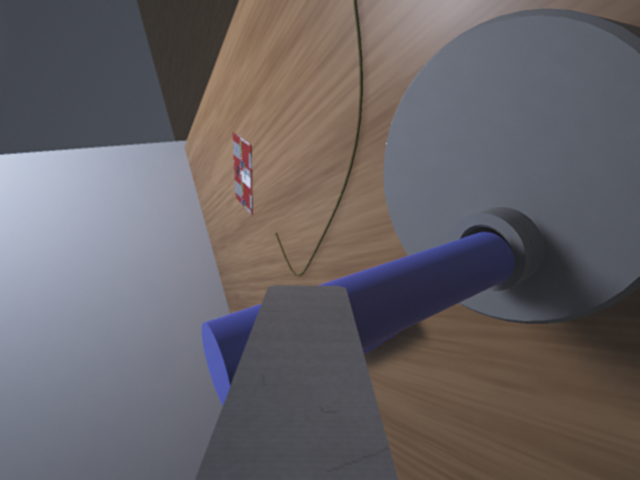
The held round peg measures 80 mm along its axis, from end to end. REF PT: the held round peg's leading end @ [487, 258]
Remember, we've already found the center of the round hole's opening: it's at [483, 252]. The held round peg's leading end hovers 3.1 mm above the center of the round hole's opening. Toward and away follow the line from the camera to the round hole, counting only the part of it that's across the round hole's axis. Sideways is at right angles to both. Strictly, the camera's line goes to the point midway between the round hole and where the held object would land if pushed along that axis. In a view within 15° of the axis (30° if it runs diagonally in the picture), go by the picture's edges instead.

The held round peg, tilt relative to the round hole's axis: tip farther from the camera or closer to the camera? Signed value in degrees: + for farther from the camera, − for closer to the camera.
1

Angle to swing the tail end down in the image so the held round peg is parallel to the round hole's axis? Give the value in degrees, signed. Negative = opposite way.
1

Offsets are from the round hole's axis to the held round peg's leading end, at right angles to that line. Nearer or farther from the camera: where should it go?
farther

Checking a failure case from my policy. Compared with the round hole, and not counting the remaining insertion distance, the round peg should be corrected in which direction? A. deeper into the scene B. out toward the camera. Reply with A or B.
A
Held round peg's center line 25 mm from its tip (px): [430, 280]
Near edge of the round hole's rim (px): [505, 242]
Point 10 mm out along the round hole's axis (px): [463, 261]
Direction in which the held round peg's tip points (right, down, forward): [0.83, -0.20, 0.52]
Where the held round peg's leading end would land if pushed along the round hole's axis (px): [493, 255]
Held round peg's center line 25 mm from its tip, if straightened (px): [430, 283]
